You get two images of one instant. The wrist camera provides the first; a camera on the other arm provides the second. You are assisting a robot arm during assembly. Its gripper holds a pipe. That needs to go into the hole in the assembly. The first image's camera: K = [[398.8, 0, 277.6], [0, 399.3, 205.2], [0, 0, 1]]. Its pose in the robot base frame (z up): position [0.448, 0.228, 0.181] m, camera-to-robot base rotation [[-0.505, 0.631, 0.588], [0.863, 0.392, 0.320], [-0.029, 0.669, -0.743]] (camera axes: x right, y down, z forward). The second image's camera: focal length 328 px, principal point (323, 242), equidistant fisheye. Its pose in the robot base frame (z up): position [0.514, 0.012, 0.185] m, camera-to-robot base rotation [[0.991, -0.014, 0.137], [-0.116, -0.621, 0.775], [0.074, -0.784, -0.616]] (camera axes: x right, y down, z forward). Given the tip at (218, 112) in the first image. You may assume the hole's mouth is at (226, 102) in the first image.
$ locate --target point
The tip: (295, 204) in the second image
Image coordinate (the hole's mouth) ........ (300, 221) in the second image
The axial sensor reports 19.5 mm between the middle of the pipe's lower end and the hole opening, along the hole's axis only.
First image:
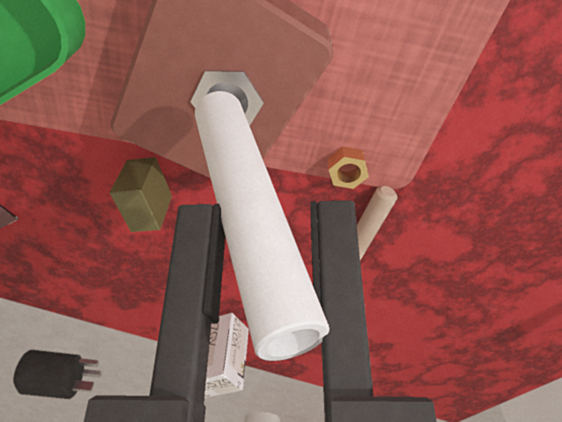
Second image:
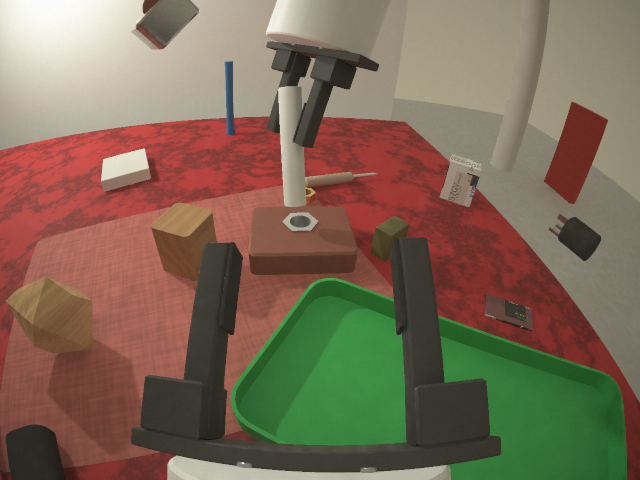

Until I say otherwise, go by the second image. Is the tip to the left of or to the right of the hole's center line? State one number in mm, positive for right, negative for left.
-4.7
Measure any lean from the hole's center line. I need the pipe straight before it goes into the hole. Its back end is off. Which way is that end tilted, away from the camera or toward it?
Away from the camera.
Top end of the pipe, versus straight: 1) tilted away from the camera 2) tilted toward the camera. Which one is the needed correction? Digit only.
2
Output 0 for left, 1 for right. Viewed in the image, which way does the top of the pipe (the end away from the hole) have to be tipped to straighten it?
1
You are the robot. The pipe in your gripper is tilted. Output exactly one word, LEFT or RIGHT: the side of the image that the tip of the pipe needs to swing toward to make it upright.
LEFT
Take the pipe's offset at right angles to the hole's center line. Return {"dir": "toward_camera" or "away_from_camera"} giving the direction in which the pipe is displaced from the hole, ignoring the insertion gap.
{"dir": "toward_camera"}
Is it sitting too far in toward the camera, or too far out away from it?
Too far in toward the camera
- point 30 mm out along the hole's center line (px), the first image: (217, 140)
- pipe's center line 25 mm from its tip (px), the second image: (293, 174)
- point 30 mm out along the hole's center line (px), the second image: (301, 191)
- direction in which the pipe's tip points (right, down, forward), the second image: [0.03, 0.94, 0.35]
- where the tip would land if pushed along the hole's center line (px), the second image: (294, 223)
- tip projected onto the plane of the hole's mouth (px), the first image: (225, 89)
